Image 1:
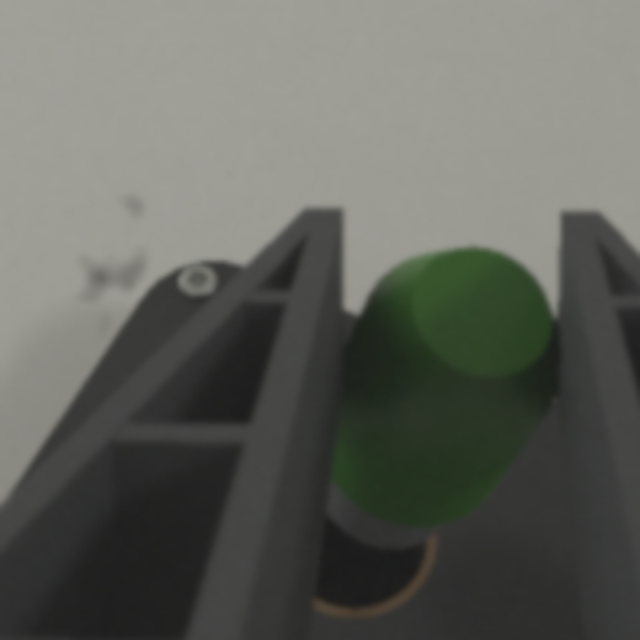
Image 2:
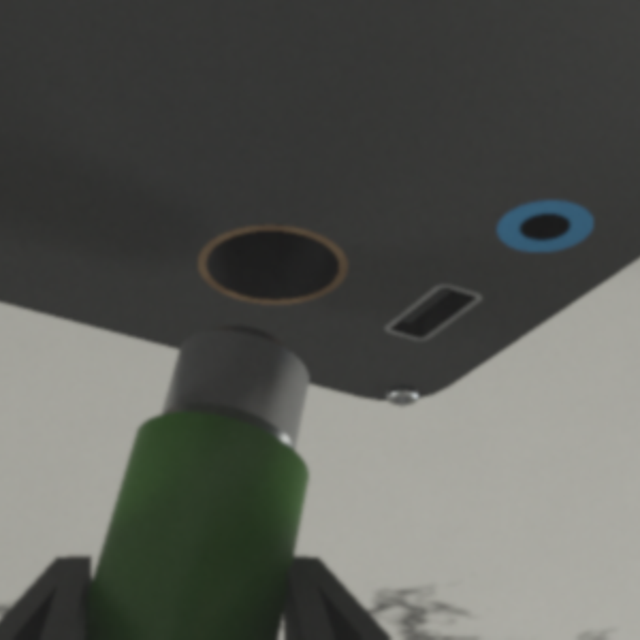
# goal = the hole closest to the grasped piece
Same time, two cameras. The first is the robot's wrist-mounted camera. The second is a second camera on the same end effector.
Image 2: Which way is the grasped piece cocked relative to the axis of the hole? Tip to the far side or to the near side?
Far side
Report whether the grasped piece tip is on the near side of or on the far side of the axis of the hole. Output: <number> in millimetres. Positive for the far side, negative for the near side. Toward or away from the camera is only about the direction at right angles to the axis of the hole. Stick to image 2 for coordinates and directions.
+1.1
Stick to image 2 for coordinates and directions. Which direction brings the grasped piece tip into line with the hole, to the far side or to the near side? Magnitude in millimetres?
1.1 mm to the near side
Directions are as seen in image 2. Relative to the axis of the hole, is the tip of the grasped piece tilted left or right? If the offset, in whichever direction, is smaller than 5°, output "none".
Right
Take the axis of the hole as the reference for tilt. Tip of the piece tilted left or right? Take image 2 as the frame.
Right
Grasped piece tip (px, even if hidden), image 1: [382, 486]
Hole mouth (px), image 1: [354, 538]
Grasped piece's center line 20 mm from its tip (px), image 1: [426, 409]
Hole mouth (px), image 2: [272, 266]
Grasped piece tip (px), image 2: [247, 351]
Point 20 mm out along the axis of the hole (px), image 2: [269, 418]
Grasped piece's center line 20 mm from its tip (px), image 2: [208, 509]
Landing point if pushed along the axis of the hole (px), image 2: [250, 270]
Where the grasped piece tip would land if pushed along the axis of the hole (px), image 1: [379, 530]
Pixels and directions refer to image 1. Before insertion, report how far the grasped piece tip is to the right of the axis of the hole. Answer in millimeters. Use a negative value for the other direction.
+2.7
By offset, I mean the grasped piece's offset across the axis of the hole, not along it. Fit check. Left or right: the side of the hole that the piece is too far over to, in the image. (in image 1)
Right
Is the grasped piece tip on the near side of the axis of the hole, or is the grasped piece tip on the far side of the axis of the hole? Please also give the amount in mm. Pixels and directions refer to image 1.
1.2 mm to the far side
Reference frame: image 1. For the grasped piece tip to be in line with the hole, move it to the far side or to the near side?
Near side
